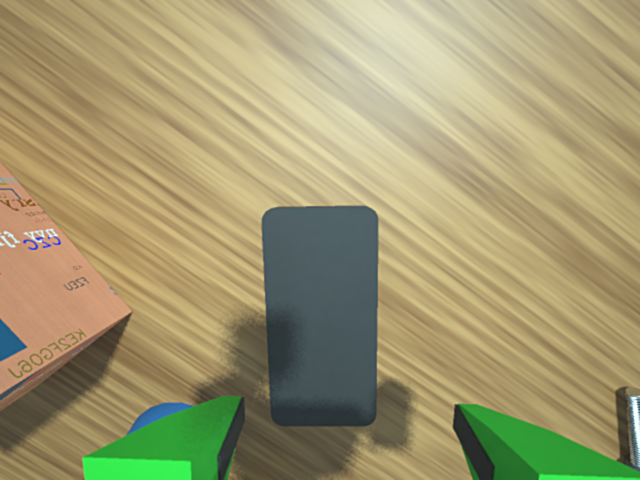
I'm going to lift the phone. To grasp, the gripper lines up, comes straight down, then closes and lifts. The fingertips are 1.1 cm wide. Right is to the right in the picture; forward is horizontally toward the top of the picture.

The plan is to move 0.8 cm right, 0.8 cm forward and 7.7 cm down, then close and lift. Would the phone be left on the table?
Yes

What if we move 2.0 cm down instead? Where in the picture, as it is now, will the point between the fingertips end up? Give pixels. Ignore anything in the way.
[345, 381]

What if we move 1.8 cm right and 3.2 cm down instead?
[380, 367]
